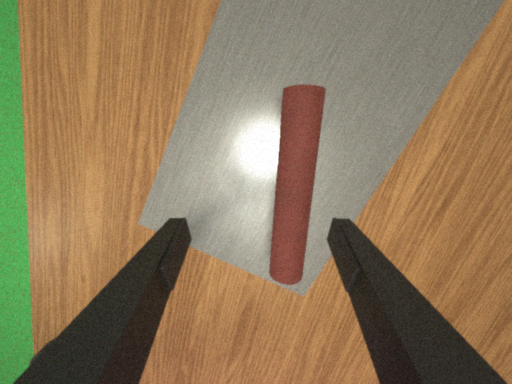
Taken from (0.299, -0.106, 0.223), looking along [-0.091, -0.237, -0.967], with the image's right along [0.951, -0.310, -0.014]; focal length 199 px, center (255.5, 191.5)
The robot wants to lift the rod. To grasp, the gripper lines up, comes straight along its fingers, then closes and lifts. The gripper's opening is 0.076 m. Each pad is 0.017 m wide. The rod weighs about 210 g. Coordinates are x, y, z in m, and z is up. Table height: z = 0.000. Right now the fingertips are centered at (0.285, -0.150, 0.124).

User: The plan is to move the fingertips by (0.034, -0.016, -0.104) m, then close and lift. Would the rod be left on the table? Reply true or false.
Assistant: false

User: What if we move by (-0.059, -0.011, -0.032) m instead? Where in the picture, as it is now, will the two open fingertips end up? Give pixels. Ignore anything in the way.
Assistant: (136, 245) and (238, 245)

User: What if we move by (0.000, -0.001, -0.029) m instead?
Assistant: (204, 211) and (314, 211)
